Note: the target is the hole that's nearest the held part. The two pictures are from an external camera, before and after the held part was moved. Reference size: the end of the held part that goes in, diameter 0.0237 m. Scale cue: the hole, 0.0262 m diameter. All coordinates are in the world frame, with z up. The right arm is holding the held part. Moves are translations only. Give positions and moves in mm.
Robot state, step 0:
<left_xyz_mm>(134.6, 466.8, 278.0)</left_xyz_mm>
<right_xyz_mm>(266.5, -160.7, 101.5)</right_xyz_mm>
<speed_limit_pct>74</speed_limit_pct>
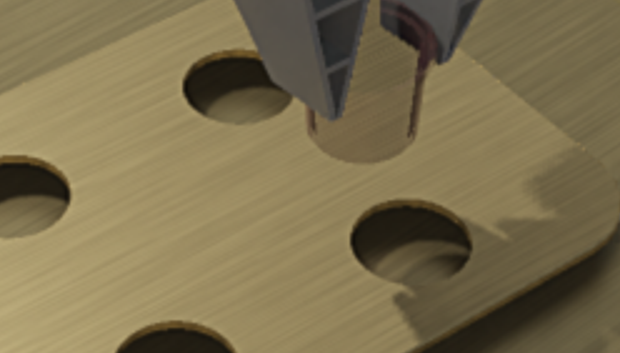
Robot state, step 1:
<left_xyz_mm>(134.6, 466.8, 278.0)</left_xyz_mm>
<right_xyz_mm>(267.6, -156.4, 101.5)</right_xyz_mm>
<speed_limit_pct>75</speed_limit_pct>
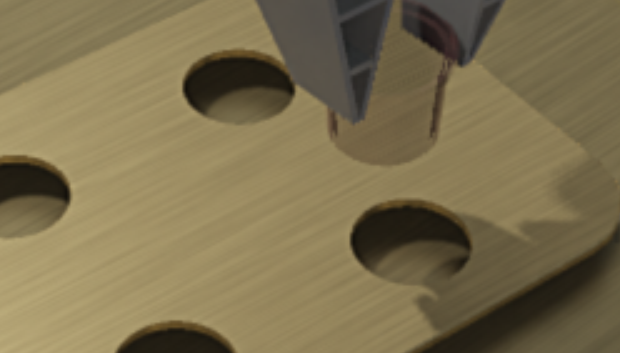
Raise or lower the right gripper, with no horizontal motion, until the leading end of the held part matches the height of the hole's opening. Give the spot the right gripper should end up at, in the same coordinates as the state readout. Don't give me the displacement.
(267.6, -156.4, 75.5)

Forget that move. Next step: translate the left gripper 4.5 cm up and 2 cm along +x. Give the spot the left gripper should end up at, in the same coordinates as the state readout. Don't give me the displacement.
(154.6, 466.8, 323.0)
